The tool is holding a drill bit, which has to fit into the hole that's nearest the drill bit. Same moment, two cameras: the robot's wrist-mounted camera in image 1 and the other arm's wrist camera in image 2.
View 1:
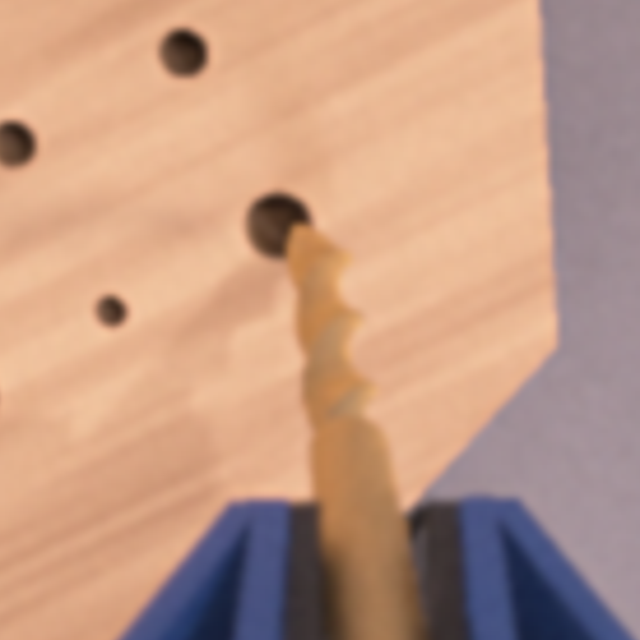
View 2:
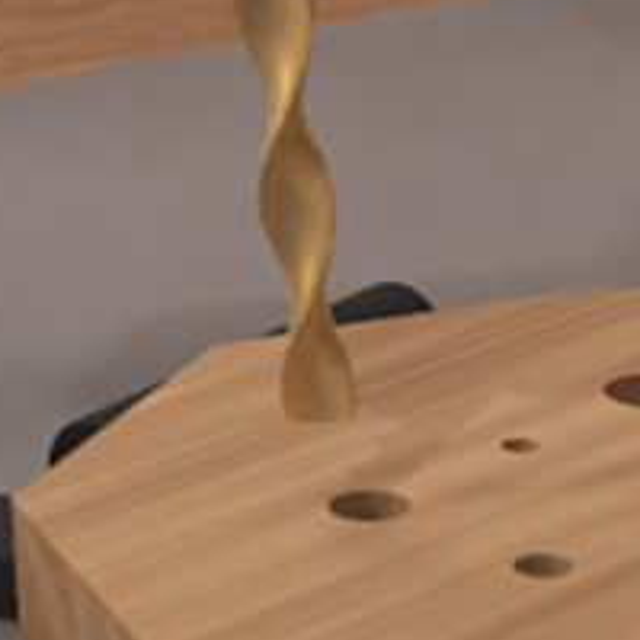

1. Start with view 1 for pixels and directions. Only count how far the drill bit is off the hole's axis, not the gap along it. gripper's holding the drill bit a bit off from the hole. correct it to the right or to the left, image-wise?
to the left
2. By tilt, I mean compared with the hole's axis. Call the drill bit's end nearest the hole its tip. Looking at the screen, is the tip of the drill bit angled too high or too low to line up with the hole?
Too high
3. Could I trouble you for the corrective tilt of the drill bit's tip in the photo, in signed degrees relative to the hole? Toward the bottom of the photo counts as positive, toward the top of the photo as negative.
+5°
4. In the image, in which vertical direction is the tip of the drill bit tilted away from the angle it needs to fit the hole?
Up
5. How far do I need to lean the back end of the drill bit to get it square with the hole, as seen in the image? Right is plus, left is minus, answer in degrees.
-4°
